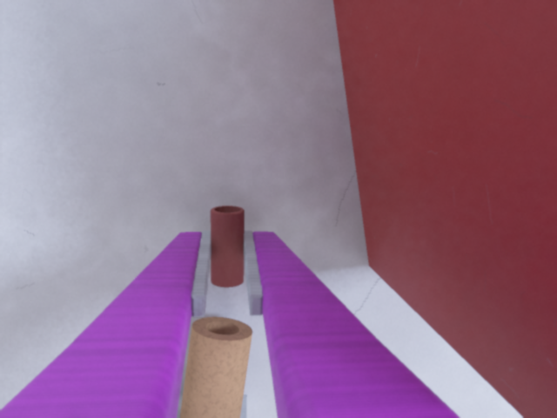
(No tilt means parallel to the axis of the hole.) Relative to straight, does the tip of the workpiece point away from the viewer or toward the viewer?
away
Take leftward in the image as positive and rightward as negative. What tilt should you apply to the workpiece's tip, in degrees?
7°
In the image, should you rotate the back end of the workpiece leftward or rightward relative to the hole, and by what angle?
Rightward, 7°
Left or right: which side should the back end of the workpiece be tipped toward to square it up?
Right
